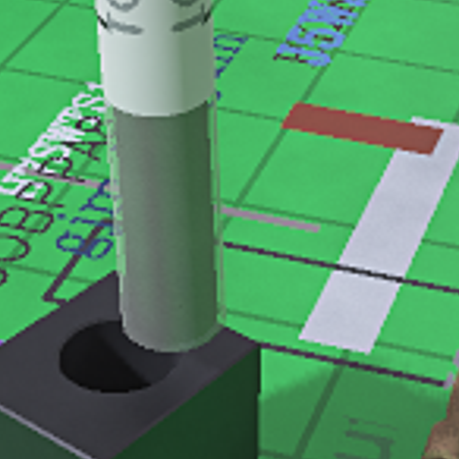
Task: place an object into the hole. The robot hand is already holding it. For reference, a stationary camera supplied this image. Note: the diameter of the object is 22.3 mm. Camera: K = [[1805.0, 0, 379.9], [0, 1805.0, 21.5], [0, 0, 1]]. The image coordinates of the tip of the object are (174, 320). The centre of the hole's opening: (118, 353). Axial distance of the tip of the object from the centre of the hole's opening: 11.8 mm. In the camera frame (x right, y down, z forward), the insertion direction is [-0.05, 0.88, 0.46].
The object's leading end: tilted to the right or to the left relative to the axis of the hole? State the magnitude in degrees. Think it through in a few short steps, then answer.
Leading end at (174, 320)
50 mm back along its center line: (162, 131)
If it were straight, that would be at (173, 122)
The difference has a component of 11.8 px to the left
At about 4.95 px/mm, that's 11.8 / 4.95 = 2.4 mm
Its top leans asin(2.4 / 50) = 3° that way, so its leading end points to the right
Final answer: Right, 3°

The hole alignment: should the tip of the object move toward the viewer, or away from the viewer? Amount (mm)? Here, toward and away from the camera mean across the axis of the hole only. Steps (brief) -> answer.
Leading end at (174, 320), hole at (118, 353)
Gap along the axis ≈ 11.8 mm
Pushed straight in, it lands at (174, 363)
Its miss has a component of 12.8 px toward the viewer
Scale that way ≈ 2.85 px/mm
Offset = 12.8 / 2.85 = 4.5 mm
Final answer: Away, 4.5 mm

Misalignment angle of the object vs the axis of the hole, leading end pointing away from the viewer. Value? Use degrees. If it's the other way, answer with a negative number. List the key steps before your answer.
If it were straight, the object would be seen about 53° from end-on
It's seen about 49° from end-on
Its top leans 53 - 49 = 4° toward the viewer, so its leading end points away from the viewer
Final answer: +4
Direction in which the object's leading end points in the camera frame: [-0.01, 0.85, 0.52]
